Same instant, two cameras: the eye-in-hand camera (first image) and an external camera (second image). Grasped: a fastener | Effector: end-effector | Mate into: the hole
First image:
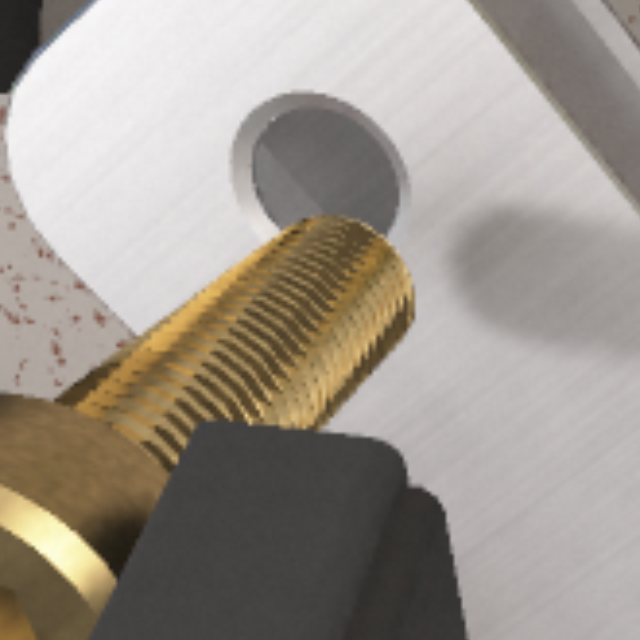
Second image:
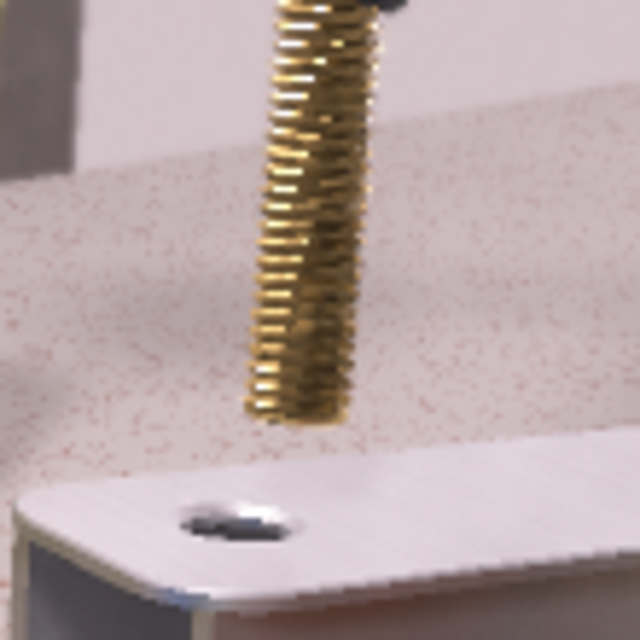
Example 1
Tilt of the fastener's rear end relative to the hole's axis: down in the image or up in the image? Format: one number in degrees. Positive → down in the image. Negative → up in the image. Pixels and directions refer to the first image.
0.5
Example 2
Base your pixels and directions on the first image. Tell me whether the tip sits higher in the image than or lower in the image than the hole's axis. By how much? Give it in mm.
lower, 4.6 mm
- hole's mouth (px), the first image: [321, 186]
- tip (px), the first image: [343, 286]
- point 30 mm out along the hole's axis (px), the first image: [140, 308]
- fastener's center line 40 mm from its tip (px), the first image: [73, 531]
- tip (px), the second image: [296, 415]
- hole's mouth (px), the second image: [237, 522]
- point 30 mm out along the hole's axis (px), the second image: [260, 190]
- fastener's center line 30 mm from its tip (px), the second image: [323, 83]
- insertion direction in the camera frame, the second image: [-0.06, 0.98, 0.19]
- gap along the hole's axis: 9.2 mm
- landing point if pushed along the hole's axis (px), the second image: [288, 515]
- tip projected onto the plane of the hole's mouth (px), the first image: [384, 251]
